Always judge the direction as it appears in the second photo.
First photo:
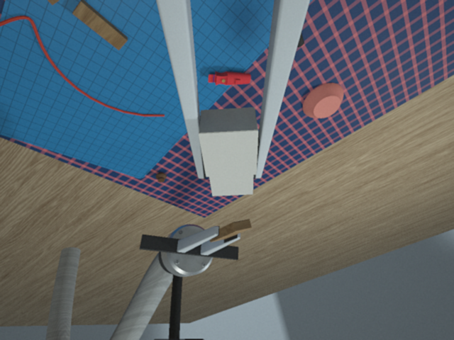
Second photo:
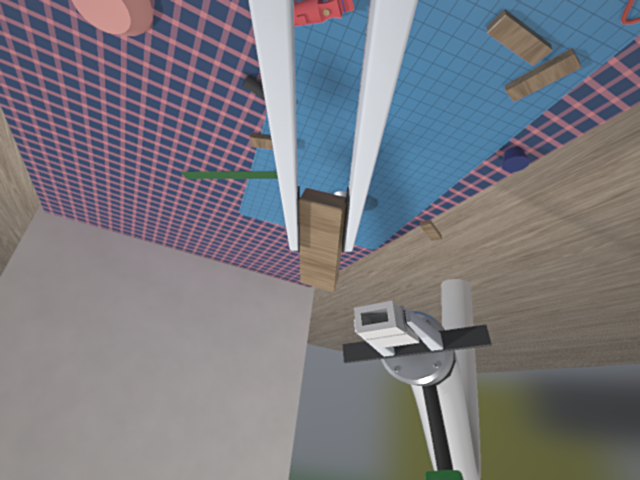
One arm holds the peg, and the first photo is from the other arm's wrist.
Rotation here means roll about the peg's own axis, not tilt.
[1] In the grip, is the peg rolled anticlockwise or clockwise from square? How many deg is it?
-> 18.4° clockwise

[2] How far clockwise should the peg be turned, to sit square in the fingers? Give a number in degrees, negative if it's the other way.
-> -18.4
